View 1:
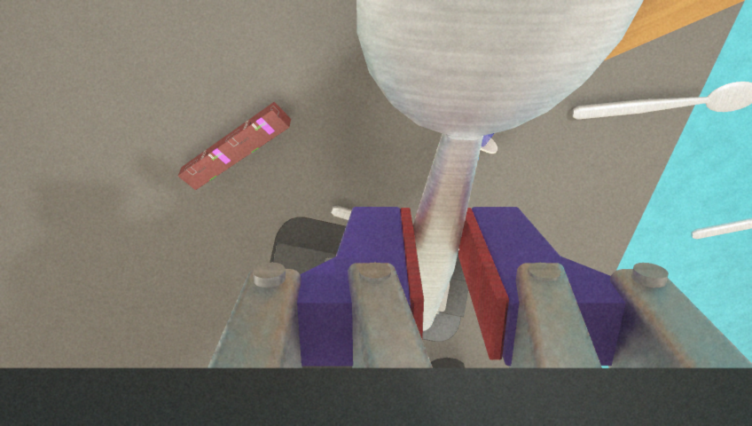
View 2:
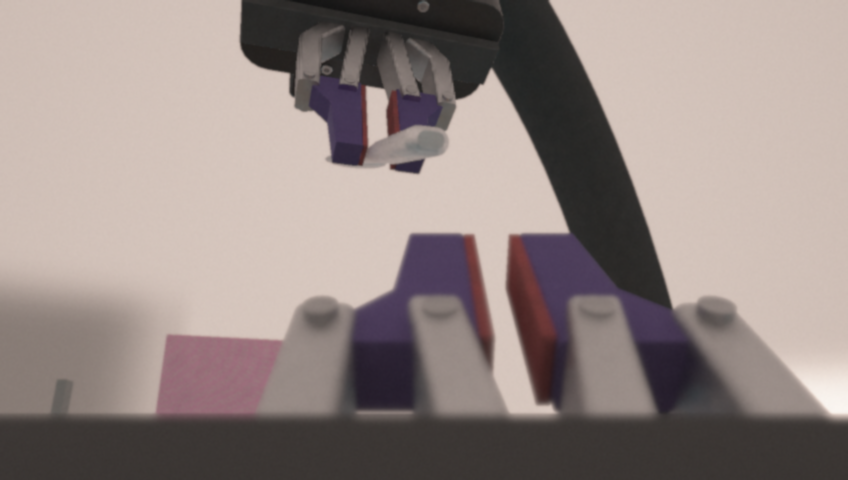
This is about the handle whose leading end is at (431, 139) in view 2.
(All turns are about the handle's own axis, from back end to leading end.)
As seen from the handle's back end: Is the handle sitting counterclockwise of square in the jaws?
no
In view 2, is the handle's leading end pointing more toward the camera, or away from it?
toward
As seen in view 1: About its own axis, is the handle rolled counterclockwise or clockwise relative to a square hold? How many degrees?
clockwise, 1.9°
